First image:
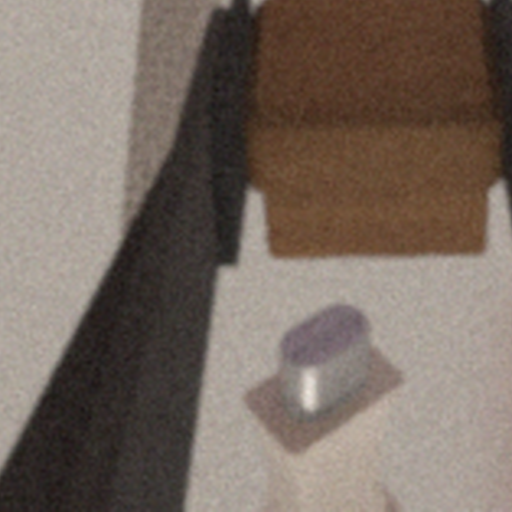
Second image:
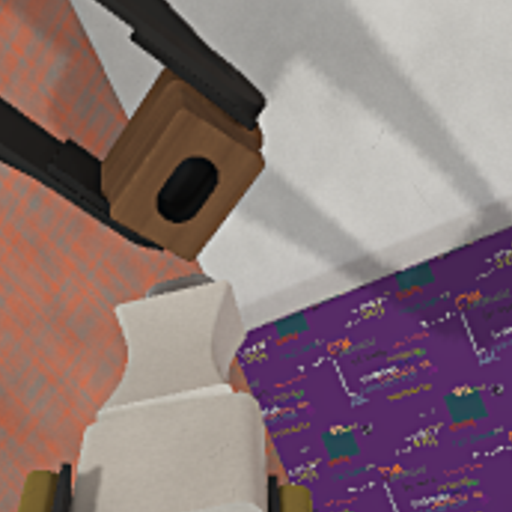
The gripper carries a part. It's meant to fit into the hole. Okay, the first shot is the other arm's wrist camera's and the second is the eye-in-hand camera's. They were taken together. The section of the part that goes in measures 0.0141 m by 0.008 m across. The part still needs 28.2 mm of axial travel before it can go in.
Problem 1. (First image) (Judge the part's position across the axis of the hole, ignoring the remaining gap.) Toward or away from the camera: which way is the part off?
Away from the camera
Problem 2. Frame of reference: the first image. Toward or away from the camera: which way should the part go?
Toward the camera
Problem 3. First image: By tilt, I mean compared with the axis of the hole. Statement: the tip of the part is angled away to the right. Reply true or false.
true
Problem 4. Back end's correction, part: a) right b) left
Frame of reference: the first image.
a
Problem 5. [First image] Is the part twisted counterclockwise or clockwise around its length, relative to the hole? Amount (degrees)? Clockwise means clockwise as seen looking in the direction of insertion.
Clockwise, 40 degrees
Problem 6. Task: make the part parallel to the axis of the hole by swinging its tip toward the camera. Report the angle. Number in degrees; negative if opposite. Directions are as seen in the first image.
6
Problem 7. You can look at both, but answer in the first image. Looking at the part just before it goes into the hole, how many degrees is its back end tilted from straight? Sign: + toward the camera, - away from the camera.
+6°
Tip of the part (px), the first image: (324, 334)
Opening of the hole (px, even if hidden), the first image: (376, 193)
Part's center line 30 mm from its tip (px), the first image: (323, 493)
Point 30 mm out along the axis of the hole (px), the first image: (381, 352)
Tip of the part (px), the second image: (183, 295)
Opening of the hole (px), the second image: (187, 190)
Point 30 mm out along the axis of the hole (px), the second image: (201, 264)
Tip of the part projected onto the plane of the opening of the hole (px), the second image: (171, 224)
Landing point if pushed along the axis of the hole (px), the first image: (315, 185)
